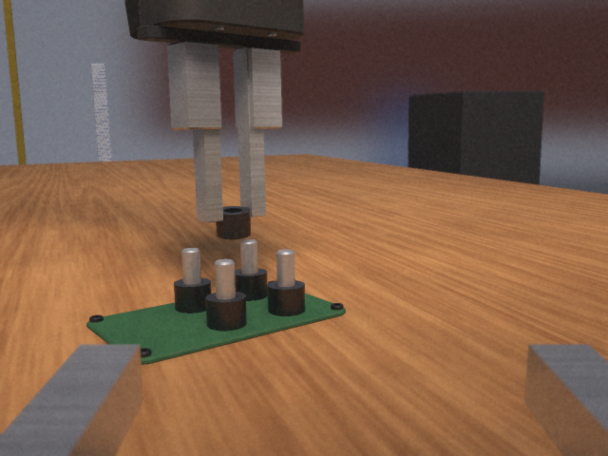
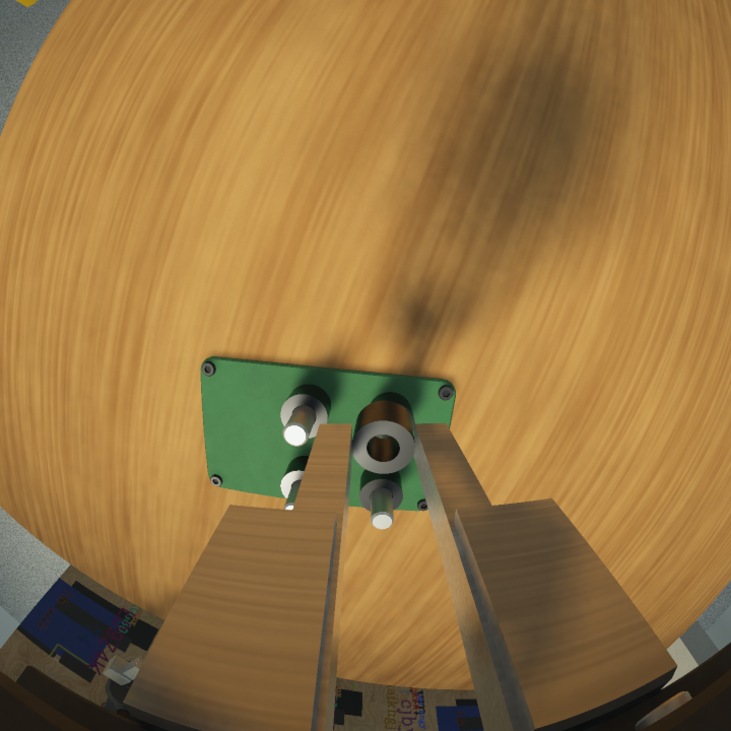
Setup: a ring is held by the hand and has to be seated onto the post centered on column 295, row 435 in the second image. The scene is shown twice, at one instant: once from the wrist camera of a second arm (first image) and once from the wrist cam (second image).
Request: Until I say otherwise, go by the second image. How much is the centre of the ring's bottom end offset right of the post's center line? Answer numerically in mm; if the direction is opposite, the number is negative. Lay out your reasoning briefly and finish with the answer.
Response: Leading end at [384, 425], post at [295, 435]
Gap along the axis ≈ 2.8 mm
Pushed straight on, it lands at [384, 422]
Its miss has a component of 84.9 px right
Scale that way ≈ 2.83 px/mm
Offset = 84.9 / 2.83 = 30.0 mm
Answer: 30.0
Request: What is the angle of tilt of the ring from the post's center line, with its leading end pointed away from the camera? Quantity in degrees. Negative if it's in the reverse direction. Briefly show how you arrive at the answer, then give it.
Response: Leading end at [384, 425]
10 mm back along its center line: [383, 441]
If it were straight, that would be at [385, 438]
The difference has a component of 3.0 px away from the camera
At about 2.84 px/mm, that's 3.0 / 2.84 = 1.1 mm
Its rear end leans asin(1.1 / 10) = 6° that way, so its leading end points towards the camera
Answer: -6
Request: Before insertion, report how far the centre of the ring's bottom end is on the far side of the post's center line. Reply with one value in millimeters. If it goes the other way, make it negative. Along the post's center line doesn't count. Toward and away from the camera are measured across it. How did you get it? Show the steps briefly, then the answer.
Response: The second image: leading end at [384, 425], post at [295, 435]
The first image: leading end at [233, 234], post at [190, 249]
Let g be the gap along the axis, d the offset away from the second image's camera, and s the offset to the right in the second image
s ≈ 30.0 mm
In the second image it looks -15.6 mm out along the axis: 0.47 g + 0.85 d - 0.22 s = -15.6
In the first image it looks 7.0 mm out along the axis: 0.98 g - 0.19 d + 0.07 s = 7.0
Solving: g = 2.7 mm, d = -12.1 mm
Answer: -12.1
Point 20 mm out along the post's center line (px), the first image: [188, 211]
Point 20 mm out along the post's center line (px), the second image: [282, 462]
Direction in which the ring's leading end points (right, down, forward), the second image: [0.07, -0.33, 0.94]
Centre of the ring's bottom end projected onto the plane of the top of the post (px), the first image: [233, 239]
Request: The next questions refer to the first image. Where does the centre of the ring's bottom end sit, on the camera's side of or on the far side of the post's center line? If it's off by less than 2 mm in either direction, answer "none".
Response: Far side
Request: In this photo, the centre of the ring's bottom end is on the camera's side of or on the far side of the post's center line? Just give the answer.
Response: Far side
